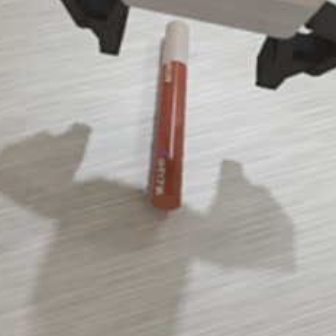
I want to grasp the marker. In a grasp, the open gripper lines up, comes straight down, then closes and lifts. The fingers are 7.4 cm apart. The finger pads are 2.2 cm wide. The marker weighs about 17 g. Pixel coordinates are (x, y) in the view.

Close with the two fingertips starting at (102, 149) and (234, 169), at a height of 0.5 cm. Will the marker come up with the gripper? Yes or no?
Yes
